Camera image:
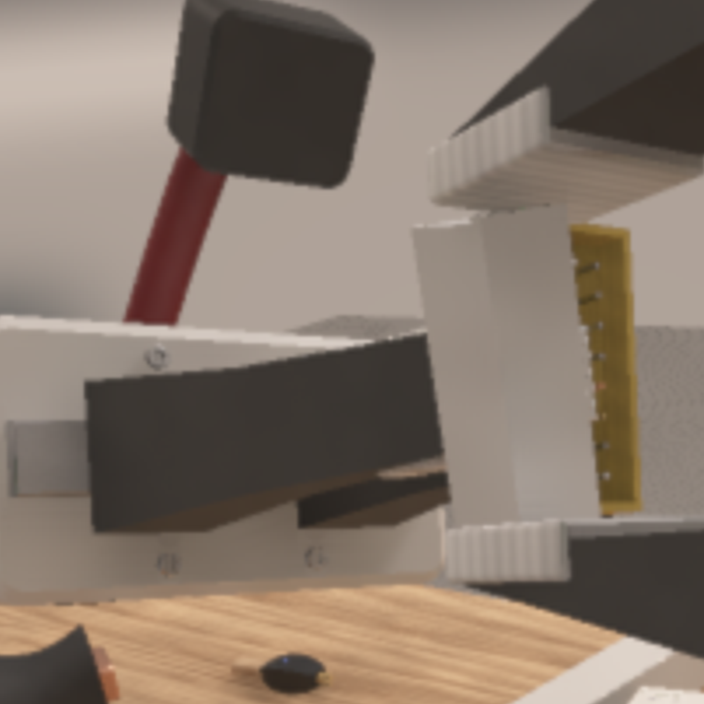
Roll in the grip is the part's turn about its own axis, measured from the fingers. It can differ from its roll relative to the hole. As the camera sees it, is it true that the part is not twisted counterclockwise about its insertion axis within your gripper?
No
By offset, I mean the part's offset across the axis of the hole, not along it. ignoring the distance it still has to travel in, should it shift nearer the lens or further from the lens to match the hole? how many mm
further from the lens, 26 mm
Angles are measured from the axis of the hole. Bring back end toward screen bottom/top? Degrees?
Toward screen top, 11°
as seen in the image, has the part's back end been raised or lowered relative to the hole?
it's been lowered.
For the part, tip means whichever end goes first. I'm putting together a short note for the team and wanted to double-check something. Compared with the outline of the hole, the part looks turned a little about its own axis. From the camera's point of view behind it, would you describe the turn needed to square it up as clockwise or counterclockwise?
Clockwise
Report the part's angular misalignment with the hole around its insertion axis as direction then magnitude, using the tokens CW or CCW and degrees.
CCW 13
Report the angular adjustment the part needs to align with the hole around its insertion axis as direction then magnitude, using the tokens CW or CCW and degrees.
CW 13
